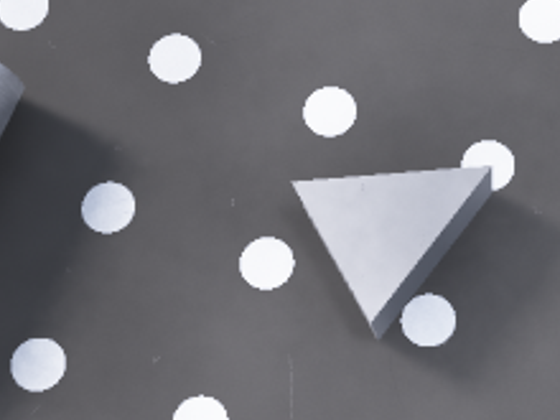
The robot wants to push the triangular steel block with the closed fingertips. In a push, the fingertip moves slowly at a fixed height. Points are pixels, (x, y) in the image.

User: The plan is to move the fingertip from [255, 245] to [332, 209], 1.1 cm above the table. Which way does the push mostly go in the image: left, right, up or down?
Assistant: right

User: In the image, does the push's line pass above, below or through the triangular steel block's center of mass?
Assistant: Above it

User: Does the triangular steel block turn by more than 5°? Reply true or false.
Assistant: true
